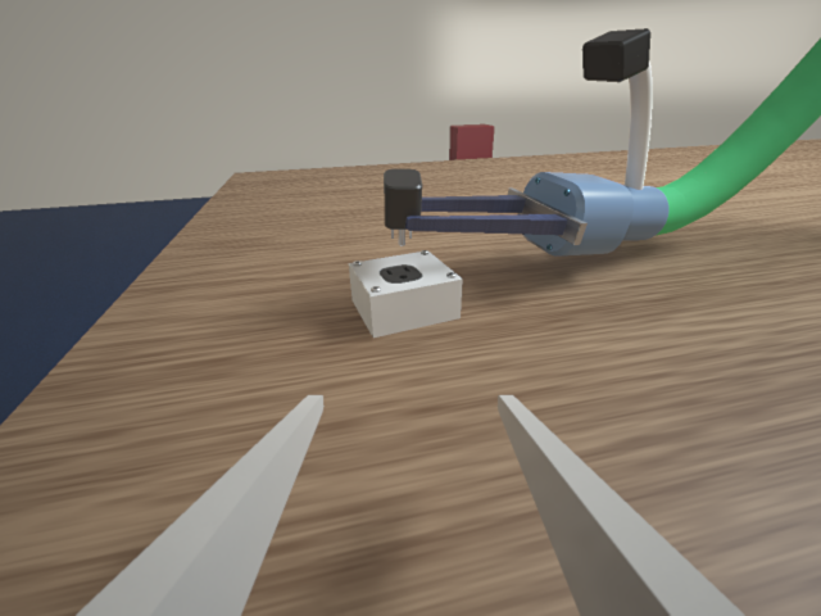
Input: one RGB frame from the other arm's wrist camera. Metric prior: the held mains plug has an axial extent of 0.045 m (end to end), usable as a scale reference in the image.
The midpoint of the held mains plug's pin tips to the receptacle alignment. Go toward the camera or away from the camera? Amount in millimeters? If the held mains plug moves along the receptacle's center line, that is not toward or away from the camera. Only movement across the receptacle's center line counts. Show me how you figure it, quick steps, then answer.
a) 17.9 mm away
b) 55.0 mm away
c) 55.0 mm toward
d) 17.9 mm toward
Leading end at (401, 240), receptacle at (400, 273)
Gap along the axis ≈ 17.4 mm
Pushed straight in, it lands at (402, 263)
Its miss has a component of 10.2 px away from the camera
Scale that way ≈ 0.57 px/mm
Offset = 10.2 / 0.57 = 17.9 mm
=> d

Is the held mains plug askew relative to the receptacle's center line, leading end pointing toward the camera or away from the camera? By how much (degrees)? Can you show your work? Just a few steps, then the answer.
If it were straight, the held mains plug would be seen about 71° from end-on
It's seen about 60° from end-on
Its top leans 71 - 60 = 11° toward the camera, so its leading end points away from the camera
=> away, 11°

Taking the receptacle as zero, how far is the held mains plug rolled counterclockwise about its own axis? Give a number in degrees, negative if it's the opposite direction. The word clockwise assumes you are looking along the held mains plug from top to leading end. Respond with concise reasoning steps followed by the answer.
Across its leading end, its midline runs from (391, 240) to (411, 240)
Matched to the receptacle, that would run from (392, 242) to (411, 238)
So it's rolled about 18° clockwise
=> -18
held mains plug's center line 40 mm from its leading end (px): (402, 185)
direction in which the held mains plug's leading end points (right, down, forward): [-0.03, 0.77, 0.64]
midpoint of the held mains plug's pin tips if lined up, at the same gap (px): (399, 249)
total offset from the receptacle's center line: 18.0 mm
